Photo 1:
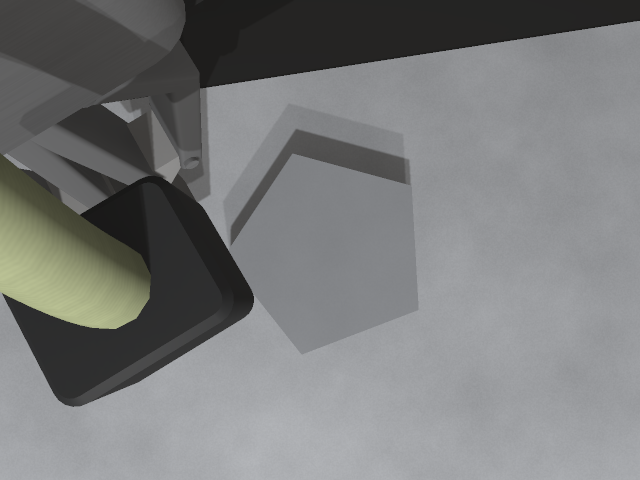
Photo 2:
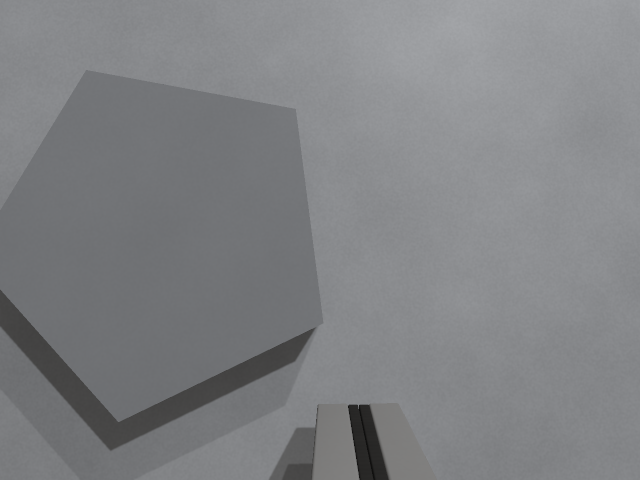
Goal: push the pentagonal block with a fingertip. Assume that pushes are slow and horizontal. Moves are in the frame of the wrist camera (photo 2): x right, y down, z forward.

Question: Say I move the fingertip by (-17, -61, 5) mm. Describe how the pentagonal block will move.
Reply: It slides, and turns counterclockwise by about 40° (seen from above).
